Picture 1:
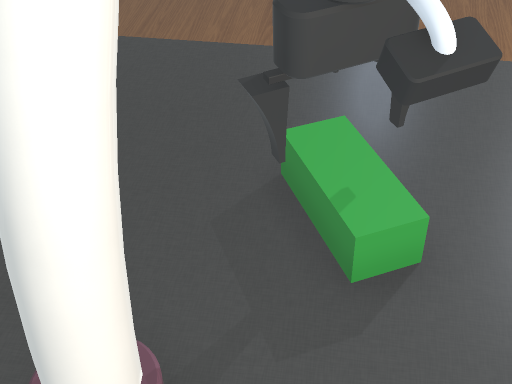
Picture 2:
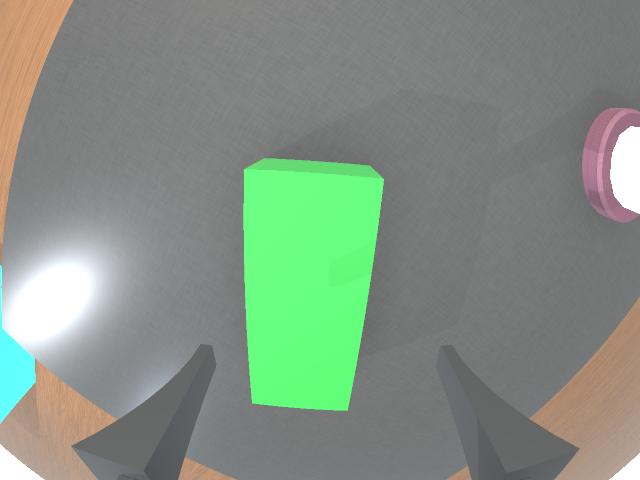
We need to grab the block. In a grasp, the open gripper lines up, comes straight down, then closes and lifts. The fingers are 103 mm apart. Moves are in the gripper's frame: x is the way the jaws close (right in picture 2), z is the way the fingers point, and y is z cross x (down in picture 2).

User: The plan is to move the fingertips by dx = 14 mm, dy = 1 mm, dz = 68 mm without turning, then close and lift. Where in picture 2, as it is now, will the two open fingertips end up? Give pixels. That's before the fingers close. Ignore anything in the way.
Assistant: (266, 288) and (427, 287)

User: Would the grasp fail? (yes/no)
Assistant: yes

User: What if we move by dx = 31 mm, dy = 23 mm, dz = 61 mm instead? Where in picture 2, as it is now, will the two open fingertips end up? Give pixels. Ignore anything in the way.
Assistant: (294, 323) and (449, 320)

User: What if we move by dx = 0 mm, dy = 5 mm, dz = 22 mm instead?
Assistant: (227, 335) and (424, 335)

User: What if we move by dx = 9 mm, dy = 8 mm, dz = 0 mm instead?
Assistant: (235, 369) and (452, 367)

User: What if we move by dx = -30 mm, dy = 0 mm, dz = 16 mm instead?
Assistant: (171, 330) and (370, 337)

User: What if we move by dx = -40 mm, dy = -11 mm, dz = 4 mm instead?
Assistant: (138, 324) and (352, 335)

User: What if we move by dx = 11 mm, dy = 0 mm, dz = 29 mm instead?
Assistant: (250, 322) and (443, 320)

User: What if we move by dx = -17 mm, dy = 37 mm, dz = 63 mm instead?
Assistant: (225, 336) and (377, 338)
